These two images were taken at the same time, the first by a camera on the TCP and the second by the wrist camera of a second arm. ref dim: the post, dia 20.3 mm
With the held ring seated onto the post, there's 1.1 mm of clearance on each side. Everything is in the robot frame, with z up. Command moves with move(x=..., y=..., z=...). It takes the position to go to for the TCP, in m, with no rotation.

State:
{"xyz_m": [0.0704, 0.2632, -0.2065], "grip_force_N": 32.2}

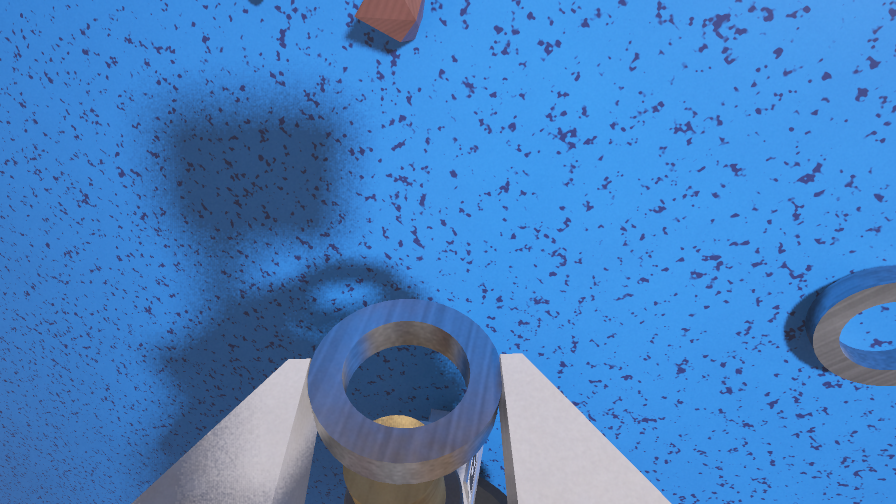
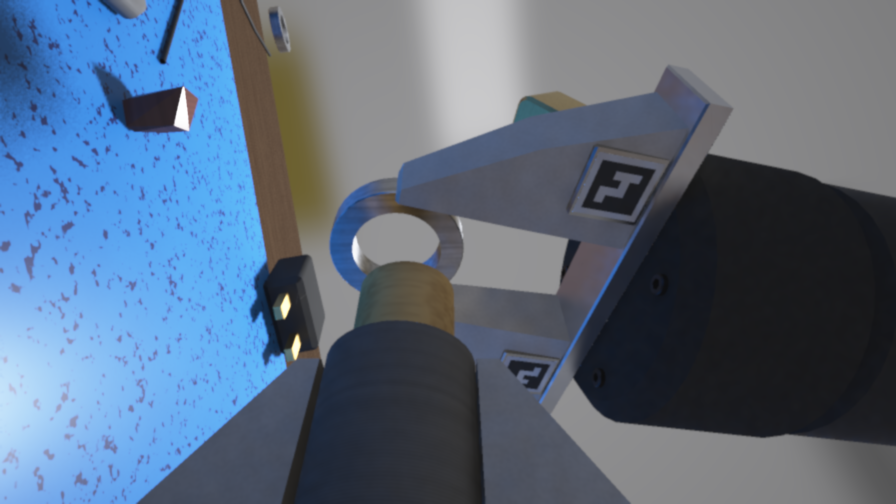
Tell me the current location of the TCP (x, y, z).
[0.0704, 0.2632, -0.2065]
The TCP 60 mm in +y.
move(x=0.0704, y=0.3232, z=-0.2065)
